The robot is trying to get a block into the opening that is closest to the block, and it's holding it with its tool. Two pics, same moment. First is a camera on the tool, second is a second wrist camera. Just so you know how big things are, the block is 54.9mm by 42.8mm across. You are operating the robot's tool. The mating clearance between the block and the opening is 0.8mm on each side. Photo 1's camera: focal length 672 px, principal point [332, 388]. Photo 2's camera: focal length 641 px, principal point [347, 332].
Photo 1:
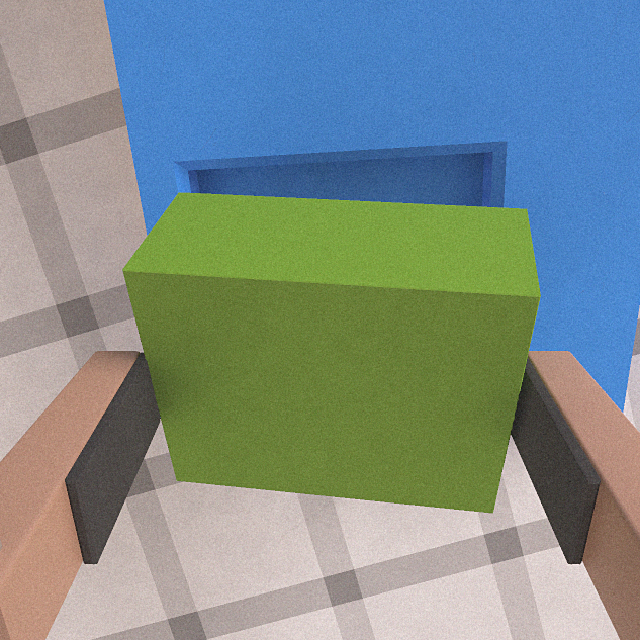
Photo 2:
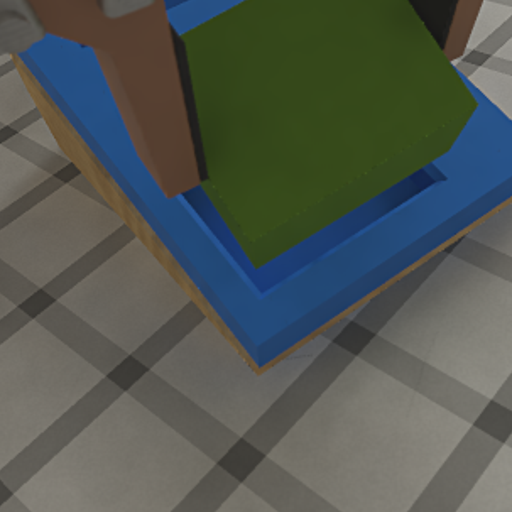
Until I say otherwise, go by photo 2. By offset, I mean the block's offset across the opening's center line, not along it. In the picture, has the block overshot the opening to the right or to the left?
It has overshot to the right.
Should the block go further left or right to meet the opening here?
left
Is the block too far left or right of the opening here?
right
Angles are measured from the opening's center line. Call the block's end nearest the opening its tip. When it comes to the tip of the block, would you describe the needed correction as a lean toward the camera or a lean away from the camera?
Toward
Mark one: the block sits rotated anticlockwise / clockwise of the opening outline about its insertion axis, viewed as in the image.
clockwise
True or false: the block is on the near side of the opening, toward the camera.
True
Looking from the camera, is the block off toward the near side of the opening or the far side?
Near side
